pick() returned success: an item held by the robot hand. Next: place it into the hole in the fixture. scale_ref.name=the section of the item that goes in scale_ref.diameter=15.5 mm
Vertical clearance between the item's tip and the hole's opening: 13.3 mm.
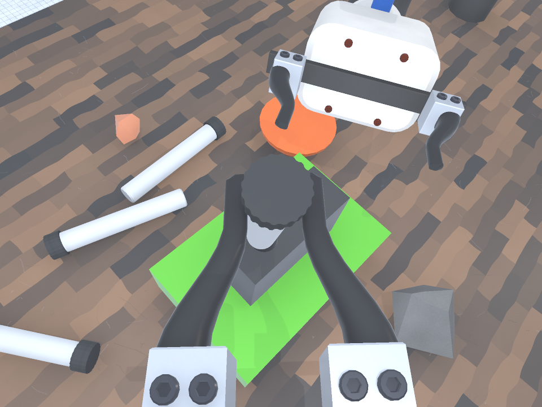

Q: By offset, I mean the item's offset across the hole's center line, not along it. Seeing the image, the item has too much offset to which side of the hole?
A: The left

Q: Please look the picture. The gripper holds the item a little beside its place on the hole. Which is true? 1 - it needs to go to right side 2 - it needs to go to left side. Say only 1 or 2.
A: 1

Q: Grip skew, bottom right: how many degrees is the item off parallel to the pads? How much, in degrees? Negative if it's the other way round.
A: -5

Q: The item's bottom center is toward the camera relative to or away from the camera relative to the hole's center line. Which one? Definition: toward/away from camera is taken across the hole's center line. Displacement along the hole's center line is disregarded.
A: toward

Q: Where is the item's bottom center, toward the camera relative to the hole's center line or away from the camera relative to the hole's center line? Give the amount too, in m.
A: toward, 0.0039 m

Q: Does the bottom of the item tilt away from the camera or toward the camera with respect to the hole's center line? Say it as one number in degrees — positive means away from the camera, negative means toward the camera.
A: 17

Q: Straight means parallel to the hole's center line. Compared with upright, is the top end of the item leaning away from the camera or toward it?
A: toward

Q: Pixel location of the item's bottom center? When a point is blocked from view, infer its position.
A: [261, 234]

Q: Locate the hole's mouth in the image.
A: [263, 238]

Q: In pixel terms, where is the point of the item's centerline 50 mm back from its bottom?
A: [266, 220]

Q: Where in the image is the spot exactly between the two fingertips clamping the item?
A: [273, 176]

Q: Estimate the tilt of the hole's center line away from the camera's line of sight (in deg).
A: 23 degrees

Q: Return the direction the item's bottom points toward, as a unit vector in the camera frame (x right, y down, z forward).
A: [-0.08, 0.19, 0.98]

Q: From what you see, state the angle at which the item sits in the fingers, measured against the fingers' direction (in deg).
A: 72 degrees

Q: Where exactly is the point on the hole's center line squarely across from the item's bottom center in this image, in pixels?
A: [265, 228]

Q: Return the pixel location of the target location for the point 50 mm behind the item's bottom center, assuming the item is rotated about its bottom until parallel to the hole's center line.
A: [270, 187]

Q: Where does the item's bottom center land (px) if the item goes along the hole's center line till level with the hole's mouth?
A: [259, 244]
